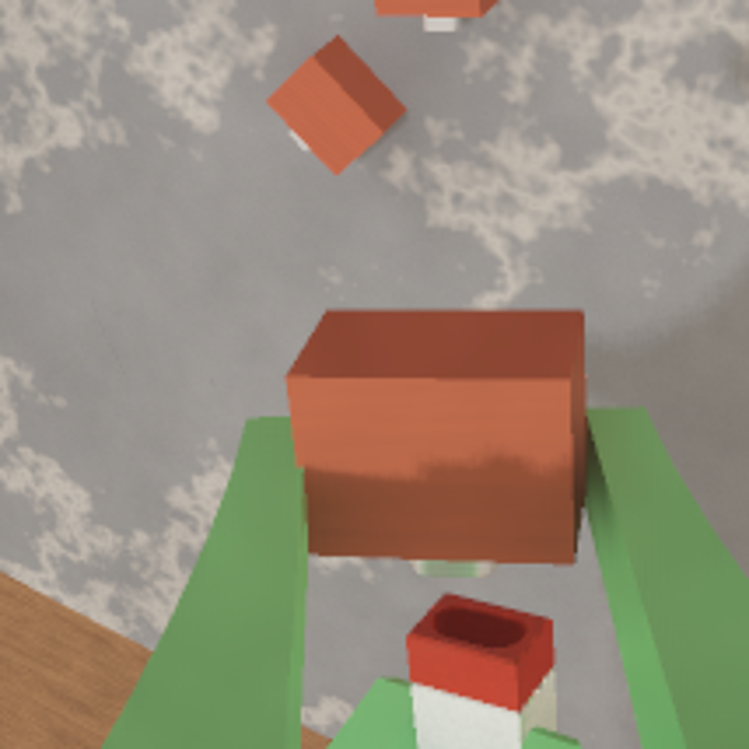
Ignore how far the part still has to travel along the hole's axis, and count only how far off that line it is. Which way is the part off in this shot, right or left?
It's off to the left.
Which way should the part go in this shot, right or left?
It should go right.
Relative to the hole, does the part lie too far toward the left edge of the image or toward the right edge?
It lies too far toward the left edge.
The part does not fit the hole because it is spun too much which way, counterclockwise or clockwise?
counterclockwise
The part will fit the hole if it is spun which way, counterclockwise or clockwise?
clockwise
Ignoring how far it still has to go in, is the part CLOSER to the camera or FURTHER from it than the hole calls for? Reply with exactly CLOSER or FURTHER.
FURTHER
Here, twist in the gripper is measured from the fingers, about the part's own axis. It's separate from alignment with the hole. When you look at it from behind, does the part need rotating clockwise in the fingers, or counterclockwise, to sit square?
counterclockwise
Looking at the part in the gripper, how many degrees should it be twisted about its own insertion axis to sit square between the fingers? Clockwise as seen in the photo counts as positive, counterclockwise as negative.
-12.6°
